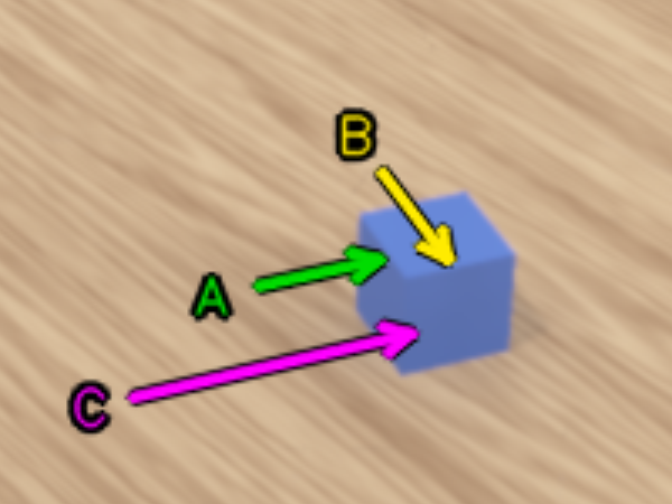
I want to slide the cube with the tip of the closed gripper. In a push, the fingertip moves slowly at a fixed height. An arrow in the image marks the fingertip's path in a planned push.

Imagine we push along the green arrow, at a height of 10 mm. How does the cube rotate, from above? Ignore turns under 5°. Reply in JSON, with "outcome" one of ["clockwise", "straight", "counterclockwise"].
{"outcome": "clockwise"}
